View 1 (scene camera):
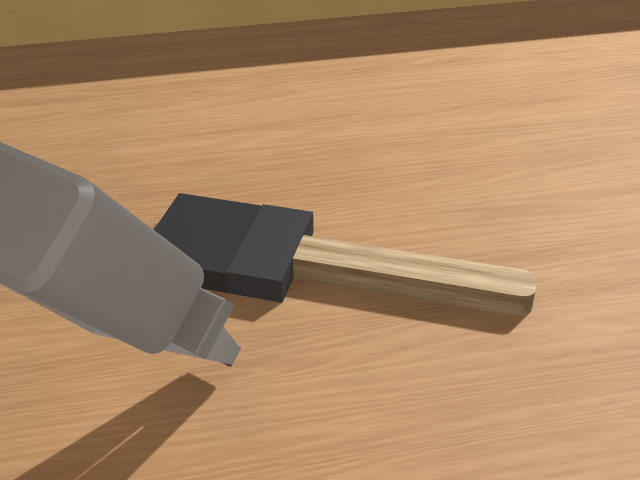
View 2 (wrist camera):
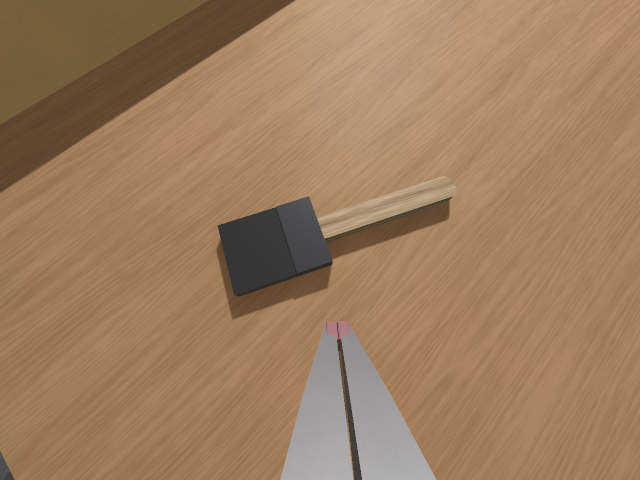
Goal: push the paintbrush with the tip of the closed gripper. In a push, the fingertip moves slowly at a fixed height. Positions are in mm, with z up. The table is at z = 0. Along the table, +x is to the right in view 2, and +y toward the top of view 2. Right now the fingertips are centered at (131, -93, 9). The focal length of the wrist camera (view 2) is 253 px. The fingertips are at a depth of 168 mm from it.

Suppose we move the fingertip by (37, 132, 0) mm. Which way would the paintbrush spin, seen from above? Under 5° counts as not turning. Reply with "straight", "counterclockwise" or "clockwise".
counterclockwise
